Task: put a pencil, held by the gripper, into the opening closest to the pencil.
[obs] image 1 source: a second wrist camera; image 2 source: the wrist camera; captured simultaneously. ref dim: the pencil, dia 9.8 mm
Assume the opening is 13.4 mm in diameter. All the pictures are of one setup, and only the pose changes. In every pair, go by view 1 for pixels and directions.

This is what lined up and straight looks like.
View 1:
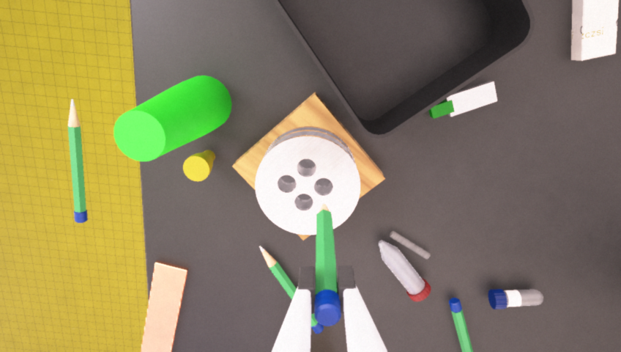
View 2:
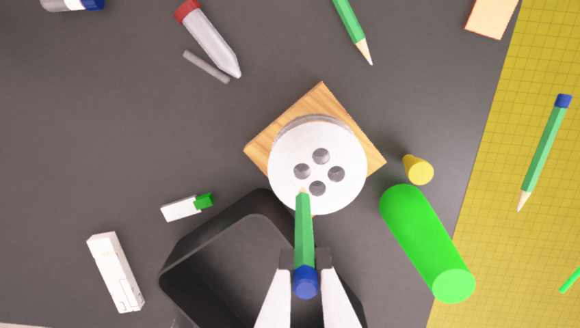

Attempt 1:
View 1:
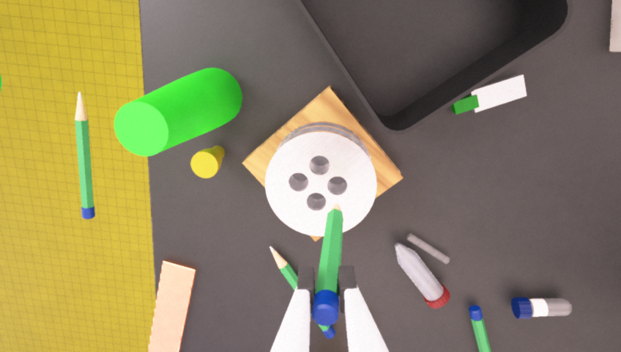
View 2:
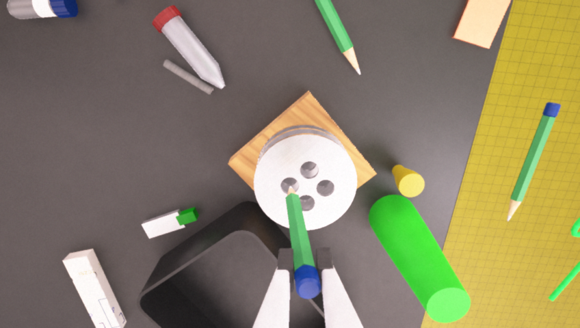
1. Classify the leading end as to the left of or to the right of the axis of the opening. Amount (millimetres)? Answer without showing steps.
0 mm
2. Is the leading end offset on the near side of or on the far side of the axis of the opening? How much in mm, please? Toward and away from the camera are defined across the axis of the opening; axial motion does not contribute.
5 mm to the far side
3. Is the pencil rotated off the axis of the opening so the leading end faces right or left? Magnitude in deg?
3° right
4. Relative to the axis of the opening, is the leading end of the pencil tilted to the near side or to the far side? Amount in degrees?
0°
